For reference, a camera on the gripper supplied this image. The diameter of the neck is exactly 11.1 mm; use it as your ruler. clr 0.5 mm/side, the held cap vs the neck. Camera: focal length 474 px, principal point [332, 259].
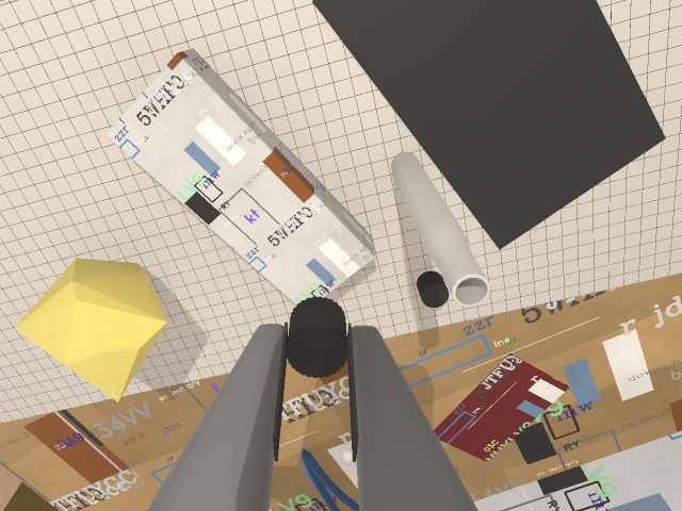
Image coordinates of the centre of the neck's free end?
[471, 291]
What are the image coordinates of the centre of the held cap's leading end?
[317, 320]
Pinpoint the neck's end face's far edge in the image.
[473, 306]
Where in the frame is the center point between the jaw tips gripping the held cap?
[317, 334]
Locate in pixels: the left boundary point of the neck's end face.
[452, 295]
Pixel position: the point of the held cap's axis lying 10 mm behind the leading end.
[317, 341]
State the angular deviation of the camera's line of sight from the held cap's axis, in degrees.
33.5
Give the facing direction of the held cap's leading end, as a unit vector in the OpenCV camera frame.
[-0.02, -0.44, 0.90]
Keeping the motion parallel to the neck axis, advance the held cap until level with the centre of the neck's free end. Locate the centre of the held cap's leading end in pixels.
[318, 313]
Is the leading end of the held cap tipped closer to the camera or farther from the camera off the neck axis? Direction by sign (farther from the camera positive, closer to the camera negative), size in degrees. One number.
1.3
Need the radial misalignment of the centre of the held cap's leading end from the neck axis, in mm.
44.6
